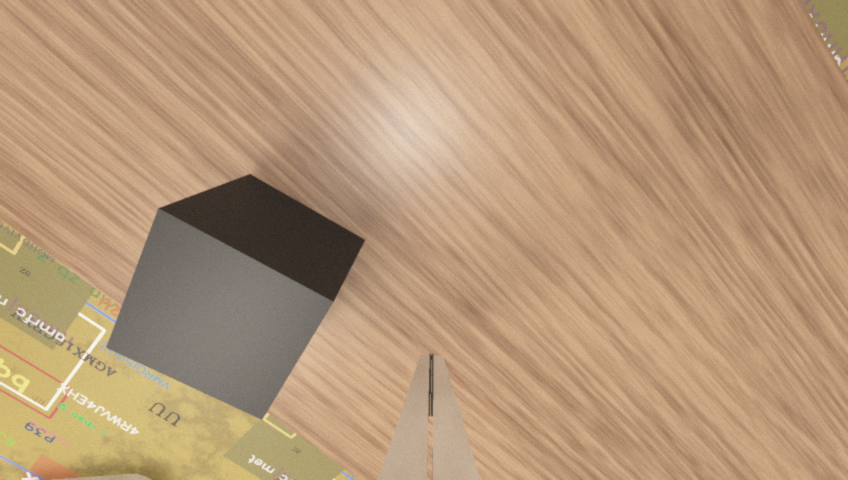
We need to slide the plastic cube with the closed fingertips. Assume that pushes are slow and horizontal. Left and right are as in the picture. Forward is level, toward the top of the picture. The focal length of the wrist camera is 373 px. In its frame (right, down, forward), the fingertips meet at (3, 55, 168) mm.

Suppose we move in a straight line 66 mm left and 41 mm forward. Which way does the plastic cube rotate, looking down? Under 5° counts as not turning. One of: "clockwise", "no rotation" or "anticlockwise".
no rotation

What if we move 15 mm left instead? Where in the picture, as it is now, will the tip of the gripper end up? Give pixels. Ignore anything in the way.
(398, 361)
